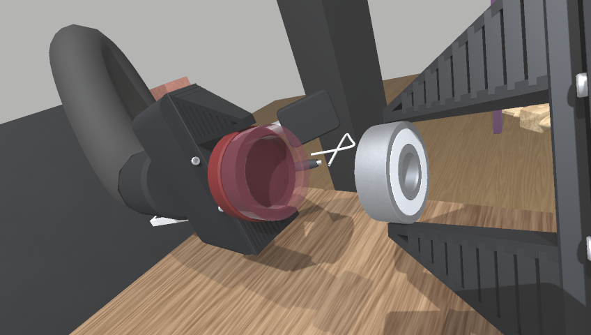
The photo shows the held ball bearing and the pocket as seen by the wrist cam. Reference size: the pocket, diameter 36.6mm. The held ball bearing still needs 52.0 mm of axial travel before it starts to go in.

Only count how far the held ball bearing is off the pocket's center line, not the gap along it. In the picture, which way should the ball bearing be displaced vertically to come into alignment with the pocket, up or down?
Up
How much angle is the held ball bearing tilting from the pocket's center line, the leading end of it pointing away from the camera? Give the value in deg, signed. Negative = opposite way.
0
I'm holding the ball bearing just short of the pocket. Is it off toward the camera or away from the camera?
It's off away from the camera.
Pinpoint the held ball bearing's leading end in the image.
(381, 172)
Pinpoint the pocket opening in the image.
(277, 171)
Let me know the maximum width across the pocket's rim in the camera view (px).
73 px
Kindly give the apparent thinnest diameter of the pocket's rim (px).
56 px
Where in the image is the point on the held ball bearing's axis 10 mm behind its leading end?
(407, 172)
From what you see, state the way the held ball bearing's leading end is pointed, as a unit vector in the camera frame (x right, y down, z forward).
[-0.69, 0.04, 0.72]
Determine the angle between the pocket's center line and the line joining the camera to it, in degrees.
40°
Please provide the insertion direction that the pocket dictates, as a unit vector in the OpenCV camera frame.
[-0.69, 0.07, 0.72]
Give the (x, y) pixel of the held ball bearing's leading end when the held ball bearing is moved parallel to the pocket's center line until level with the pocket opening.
(289, 178)
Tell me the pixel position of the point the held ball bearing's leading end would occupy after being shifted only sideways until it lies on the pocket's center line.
(369, 163)
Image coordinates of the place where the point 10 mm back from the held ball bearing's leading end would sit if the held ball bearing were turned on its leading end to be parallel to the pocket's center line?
(407, 171)
